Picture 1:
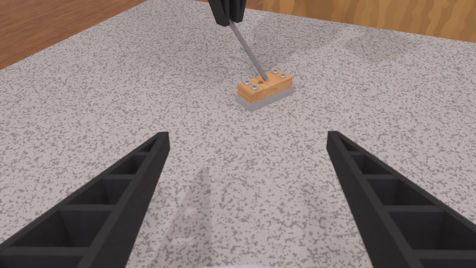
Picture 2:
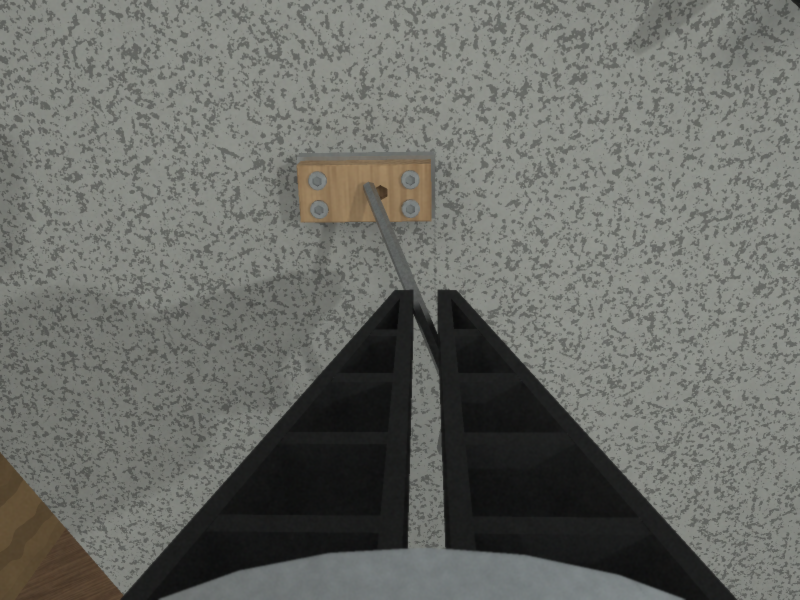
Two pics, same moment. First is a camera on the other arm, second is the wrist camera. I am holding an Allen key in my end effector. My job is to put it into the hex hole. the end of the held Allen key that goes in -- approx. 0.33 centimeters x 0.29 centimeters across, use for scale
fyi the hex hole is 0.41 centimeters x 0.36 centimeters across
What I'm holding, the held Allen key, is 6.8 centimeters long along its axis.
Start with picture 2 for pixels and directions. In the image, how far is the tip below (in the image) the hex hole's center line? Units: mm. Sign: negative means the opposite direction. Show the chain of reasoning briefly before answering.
Tip at [368, 186], hex hole at [380, 192]
Gap along the axis ≈ 2.1 mm
Pushed straight in, it lands at [368, 184]
Its miss has a component of 8.4 px toward the top of the picture
Scale that way ≈ 3.73 px/mm
Offset = 8.4 / 3.73 = 2.3 mm
Answer: -2.3
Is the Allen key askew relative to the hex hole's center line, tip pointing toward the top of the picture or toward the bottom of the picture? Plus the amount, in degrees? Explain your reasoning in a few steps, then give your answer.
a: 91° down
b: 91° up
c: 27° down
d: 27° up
Tip at [368, 186]
50 mm back along its center line: [429, 333]
If it were straight, that would be at [348, 241]
The difference has a component of 105.0 px toward the bottom of the picture
At about 4.56 px/mm, that's 105.0 / 4.56 = 23.0 mm
Its tail end leans asin(23.0 / 50) = 27° that way, so its tip points toward the top of the picture
Answer: d
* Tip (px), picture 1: [266, 79]
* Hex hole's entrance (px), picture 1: [260, 82]
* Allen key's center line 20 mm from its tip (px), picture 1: [250, 54]
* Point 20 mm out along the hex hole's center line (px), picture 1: [261, 54]
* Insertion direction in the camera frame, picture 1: [0.03, 0.78, 0.63]
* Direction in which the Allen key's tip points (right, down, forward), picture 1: [0.55, 0.76, 0.36]
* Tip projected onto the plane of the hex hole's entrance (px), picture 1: [266, 82]
